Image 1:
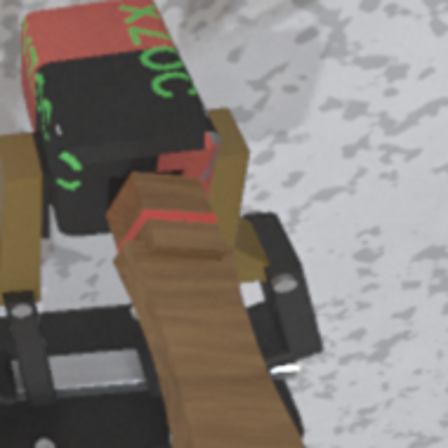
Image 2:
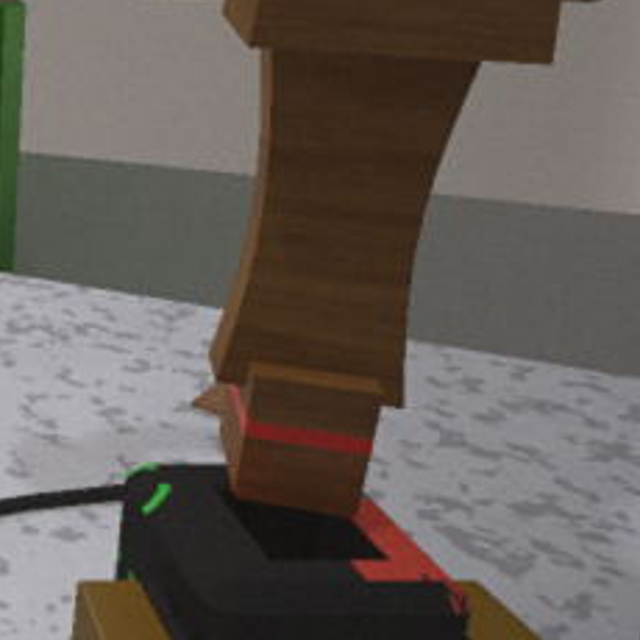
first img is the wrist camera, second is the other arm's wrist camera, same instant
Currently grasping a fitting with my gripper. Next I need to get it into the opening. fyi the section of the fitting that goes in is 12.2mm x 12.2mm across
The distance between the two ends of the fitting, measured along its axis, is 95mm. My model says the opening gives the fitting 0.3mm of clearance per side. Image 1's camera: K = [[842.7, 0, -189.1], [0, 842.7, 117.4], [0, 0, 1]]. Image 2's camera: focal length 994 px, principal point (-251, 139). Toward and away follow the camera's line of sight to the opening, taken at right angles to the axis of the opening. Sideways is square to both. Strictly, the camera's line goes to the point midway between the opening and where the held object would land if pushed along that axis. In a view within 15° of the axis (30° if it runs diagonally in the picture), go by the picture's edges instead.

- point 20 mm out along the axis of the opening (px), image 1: (177, 289)
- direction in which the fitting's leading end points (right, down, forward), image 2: [0.00, 0.95, 0.31]
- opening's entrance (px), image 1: (144, 197)
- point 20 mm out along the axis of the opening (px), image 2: (325, 356)
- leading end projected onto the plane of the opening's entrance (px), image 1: (146, 182)
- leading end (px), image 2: (283, 475)
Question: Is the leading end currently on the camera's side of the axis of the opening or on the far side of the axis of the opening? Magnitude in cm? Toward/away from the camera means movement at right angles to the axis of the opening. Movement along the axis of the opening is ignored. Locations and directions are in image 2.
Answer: 0.36 cm to the far side
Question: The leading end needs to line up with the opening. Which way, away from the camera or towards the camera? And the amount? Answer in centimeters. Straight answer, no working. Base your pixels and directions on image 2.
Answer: 0.36 cm towards
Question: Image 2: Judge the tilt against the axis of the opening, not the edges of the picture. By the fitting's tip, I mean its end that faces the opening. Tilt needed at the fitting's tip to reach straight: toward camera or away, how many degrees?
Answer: Toward, 3°
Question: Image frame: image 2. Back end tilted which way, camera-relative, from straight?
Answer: Toward the camera.
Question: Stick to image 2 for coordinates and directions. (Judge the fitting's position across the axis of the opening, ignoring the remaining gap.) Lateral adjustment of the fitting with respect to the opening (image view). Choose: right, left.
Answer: Right
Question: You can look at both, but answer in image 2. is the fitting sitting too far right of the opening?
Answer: no
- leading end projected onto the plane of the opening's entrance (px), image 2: (279, 497)
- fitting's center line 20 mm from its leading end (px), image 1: (184, 292)
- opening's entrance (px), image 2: (300, 520)
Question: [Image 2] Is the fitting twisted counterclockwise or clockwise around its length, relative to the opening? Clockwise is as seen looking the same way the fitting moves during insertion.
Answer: clockwise
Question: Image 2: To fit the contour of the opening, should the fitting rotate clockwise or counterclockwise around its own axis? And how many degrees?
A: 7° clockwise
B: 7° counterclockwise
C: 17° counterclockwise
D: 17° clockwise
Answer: C
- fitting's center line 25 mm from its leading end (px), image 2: (320, 278)
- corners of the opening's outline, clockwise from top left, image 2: (216, 486), (325, 486), (393, 558), (271, 558)
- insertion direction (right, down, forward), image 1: [0.01, -0.70, 0.72]
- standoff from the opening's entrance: 0.28 cm
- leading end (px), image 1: (150, 194)
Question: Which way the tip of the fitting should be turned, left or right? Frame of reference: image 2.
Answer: It should be turned to the right.
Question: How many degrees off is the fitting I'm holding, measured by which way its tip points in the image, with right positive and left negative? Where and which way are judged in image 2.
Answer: -2°
